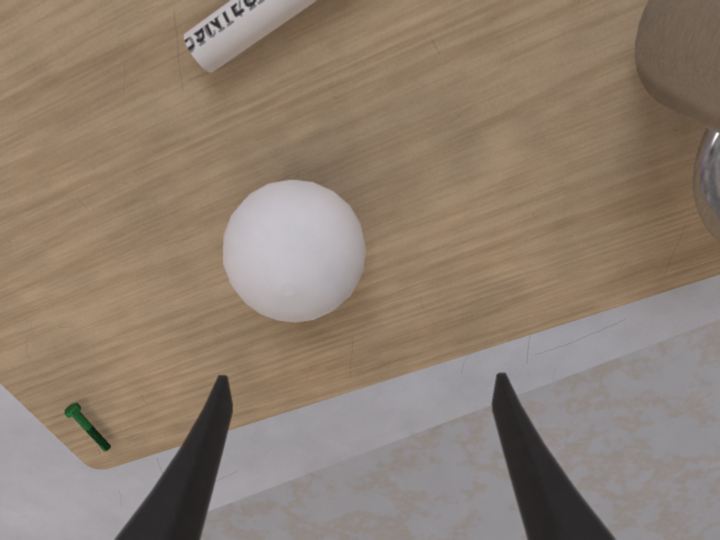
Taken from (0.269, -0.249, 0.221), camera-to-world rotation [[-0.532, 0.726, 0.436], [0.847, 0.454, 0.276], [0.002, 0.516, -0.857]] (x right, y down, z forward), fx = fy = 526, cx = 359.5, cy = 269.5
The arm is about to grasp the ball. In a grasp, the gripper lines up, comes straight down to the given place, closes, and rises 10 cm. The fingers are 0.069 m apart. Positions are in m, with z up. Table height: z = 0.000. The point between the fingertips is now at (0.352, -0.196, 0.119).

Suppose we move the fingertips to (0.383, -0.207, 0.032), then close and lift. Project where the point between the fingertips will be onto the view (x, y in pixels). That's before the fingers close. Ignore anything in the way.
(299, 279)

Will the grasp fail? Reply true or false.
false

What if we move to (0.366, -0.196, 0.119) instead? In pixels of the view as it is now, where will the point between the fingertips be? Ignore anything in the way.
(333, 423)

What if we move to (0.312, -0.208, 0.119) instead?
(409, 258)

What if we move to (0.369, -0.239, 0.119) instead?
(182, 366)

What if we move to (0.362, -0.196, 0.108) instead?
(343, 386)
